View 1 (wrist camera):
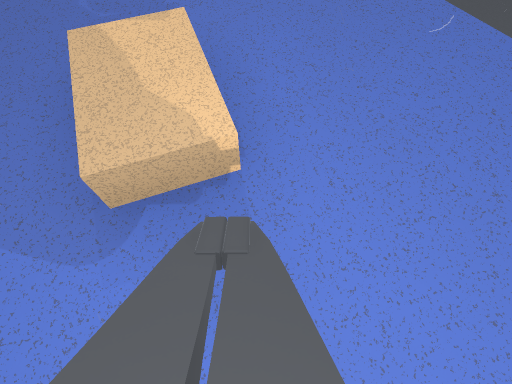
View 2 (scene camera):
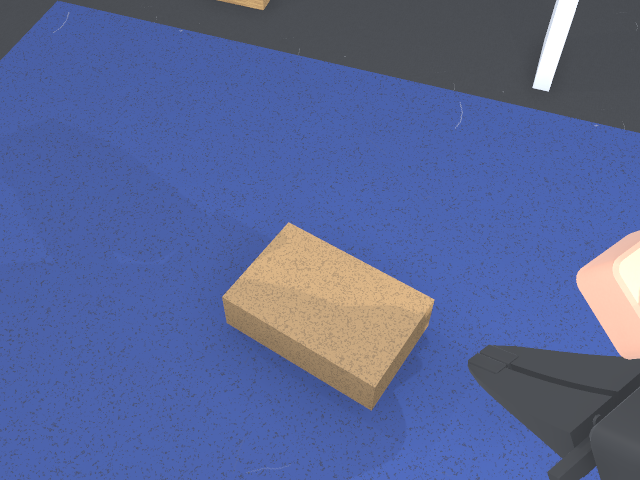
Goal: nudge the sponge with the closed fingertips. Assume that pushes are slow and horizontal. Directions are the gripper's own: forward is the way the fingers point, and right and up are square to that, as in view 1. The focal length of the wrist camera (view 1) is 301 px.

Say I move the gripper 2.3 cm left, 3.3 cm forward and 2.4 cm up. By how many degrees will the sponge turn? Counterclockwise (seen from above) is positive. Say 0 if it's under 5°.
0

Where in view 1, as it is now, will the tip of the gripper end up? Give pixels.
(177, 136)
